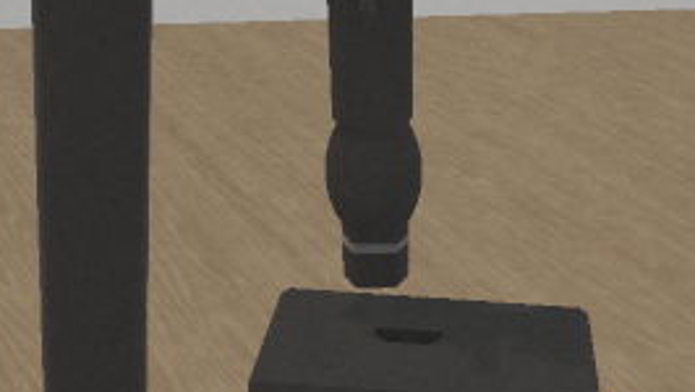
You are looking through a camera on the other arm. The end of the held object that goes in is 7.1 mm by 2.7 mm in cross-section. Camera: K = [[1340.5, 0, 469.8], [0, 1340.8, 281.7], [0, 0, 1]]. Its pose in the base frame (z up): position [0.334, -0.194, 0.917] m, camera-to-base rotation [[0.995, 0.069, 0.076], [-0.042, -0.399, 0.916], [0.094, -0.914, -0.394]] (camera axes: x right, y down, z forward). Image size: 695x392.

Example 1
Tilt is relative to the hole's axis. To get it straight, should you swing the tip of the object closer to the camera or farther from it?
closer

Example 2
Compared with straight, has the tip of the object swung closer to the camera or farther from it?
farther

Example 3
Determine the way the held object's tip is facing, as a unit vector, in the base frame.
[0.08, 0.17, -0.98]

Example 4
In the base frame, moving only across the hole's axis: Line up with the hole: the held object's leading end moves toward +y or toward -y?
+y

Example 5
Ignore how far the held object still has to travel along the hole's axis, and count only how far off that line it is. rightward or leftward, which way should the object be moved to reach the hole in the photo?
rightward

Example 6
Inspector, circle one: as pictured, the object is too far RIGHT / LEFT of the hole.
Left

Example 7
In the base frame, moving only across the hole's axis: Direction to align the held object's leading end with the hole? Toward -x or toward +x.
+x

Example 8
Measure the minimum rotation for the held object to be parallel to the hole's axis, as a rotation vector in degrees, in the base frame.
[-10, 3, 0]

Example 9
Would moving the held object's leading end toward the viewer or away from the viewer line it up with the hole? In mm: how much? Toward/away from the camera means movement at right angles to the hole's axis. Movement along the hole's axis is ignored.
away, 1.6 mm

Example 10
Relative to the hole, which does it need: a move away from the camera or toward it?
away

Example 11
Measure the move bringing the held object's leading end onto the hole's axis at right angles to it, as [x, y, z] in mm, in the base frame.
[3.8, 1.5, 0.1]

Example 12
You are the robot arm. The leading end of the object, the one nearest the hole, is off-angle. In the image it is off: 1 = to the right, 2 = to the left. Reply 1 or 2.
1

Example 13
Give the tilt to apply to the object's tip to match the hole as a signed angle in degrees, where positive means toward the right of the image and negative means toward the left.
-3.0°

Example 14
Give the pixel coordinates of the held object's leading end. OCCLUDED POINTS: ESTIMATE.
(376, 281)

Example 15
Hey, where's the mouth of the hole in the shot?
(408, 336)

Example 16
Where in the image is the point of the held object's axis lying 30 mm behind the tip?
(370, 18)

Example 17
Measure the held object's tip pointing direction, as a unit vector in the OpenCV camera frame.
[-0.02, 0.83, 0.55]

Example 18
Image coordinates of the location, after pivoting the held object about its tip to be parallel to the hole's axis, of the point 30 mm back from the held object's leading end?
(388, 3)

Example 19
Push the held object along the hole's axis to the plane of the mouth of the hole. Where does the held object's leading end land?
(373, 341)
